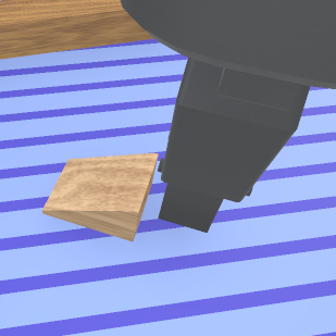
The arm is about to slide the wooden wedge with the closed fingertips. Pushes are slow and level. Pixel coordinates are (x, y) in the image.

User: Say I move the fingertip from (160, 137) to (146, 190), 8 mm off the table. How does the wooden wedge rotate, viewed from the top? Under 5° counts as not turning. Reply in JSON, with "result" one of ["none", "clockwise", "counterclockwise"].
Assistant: {"result": "clockwise"}
